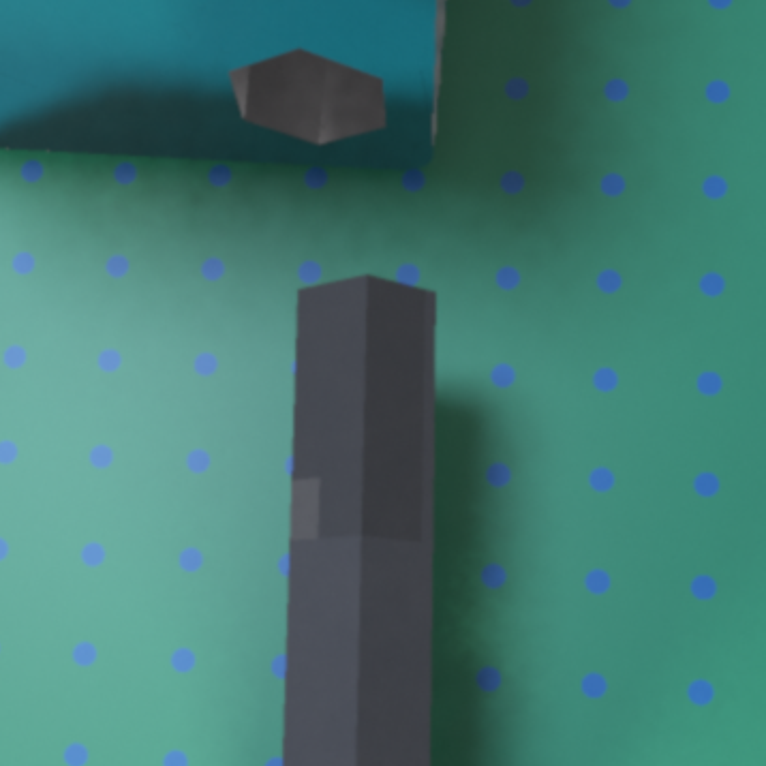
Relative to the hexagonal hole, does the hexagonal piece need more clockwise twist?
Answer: No.
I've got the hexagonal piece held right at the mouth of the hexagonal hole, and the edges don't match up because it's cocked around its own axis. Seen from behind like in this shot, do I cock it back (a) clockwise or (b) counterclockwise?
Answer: b
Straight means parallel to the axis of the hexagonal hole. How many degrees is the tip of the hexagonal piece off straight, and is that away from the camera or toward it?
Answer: 2°, away from the camera
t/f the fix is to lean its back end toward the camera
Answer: false
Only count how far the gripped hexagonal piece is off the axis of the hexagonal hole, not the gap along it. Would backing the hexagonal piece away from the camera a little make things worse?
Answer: No
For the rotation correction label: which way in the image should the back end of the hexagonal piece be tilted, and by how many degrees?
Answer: Left, 4°
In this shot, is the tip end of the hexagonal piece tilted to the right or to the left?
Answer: It's tilted to the left.
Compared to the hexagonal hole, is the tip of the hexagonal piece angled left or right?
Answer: Left.
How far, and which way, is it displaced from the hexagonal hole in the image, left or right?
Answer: 8.5 mm right
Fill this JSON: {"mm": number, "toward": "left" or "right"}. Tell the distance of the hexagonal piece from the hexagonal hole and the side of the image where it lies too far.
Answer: {"mm": 8.5, "toward": "right"}
